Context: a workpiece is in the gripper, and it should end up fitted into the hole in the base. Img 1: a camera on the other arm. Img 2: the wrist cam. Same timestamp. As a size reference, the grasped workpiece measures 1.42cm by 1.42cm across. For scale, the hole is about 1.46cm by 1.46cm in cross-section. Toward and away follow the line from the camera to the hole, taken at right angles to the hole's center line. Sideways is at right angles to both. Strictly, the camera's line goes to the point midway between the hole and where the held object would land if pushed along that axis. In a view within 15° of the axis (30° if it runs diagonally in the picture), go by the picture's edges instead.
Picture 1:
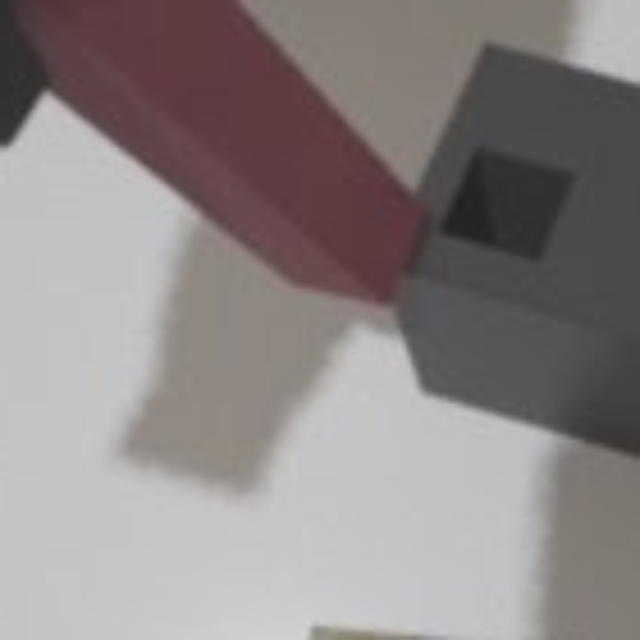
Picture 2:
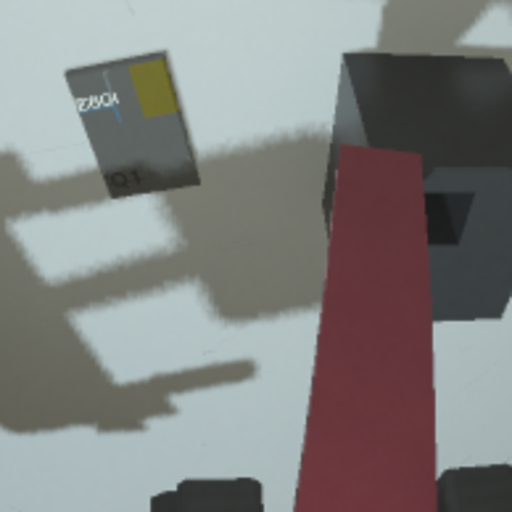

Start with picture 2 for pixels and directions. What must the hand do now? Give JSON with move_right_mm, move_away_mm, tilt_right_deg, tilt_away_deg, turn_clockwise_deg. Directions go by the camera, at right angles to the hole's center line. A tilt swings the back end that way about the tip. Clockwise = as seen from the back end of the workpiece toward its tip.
{"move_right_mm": 8.7, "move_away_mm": 19.0, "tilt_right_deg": 7, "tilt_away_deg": 13, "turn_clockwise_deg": 0}

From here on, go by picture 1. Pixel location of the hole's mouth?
(507, 203)

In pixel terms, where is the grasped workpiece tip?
(358, 246)

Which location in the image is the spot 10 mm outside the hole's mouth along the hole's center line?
(500, 162)

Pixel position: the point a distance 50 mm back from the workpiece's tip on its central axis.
(157, 59)

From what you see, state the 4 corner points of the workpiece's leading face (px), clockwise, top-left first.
(328, 186), (425, 207), (389, 308), (291, 285)

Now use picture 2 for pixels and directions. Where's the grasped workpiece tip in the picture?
(375, 183)

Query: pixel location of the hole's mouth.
(433, 219)

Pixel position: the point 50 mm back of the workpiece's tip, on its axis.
(367, 389)

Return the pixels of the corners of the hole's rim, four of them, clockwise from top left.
(404, 192), (475, 192), (458, 244), (391, 245)

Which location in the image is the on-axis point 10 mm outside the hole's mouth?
(444, 256)

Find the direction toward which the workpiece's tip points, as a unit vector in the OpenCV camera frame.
[0.20, -0.53, 0.82]

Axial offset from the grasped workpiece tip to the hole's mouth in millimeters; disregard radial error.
5.4 mm

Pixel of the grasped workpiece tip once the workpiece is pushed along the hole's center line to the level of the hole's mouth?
(370, 163)

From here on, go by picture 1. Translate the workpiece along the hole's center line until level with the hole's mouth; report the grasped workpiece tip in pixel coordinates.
(365, 267)

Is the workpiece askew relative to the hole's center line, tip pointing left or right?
right

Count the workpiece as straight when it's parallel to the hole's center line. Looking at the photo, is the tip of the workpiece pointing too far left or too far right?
It's pointing too far right.
